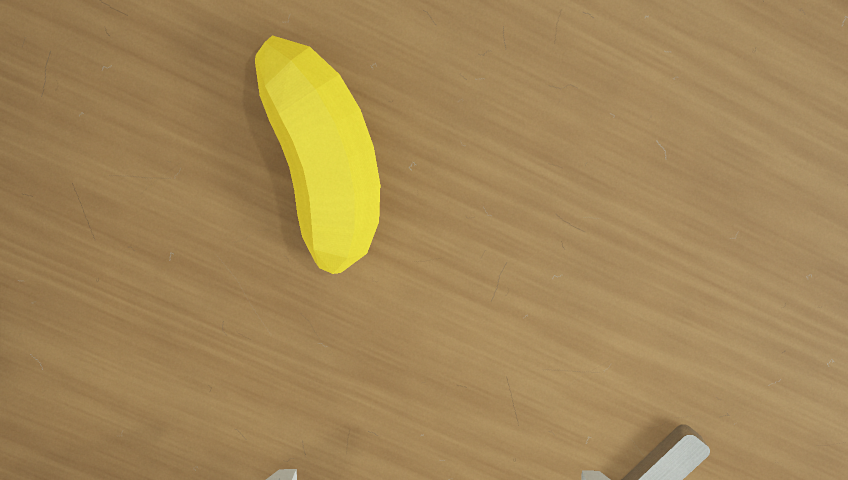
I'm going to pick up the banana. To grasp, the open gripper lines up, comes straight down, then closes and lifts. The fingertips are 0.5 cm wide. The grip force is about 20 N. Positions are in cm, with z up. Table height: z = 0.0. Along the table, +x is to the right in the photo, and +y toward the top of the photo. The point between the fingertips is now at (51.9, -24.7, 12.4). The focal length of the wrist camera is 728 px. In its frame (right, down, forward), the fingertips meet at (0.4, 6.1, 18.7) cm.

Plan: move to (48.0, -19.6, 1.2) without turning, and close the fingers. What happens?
It's held firmly, and lifts cleanly.
